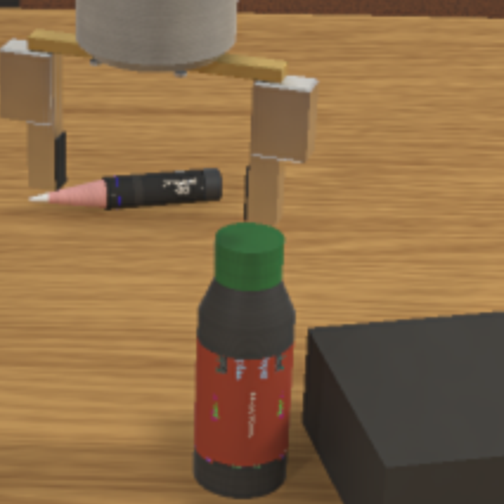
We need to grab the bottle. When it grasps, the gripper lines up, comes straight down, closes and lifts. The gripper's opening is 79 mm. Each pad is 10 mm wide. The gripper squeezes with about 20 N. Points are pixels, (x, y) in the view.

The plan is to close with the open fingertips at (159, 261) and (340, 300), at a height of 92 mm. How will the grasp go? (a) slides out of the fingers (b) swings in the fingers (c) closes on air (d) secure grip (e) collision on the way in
d
